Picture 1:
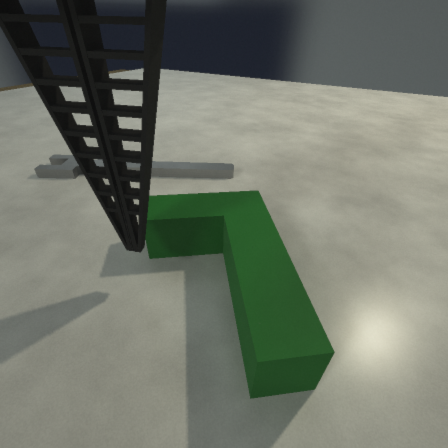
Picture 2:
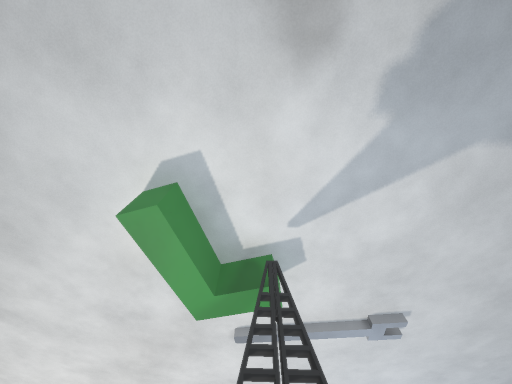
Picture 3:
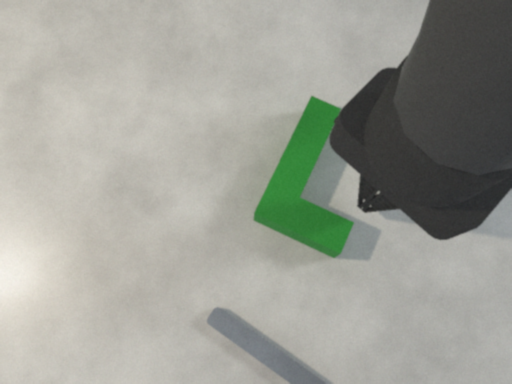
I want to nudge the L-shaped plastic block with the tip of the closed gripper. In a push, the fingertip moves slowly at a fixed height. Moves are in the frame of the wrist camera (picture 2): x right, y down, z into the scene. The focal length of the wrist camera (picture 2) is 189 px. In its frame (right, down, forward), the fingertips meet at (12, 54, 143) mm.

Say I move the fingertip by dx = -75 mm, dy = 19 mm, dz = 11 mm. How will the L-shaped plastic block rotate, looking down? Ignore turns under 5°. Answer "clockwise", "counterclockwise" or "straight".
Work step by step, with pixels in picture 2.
The push goes from (271, 262) to (178, 280).
In picture 2, it goes mostly left.
The center of mass is at (207, 266). Projected to the push's height, it's at (204, 275).
The push's line passes through the center of mass.
Pushing left, through the center of mass, slides it with almost no turn.
Answer: straight
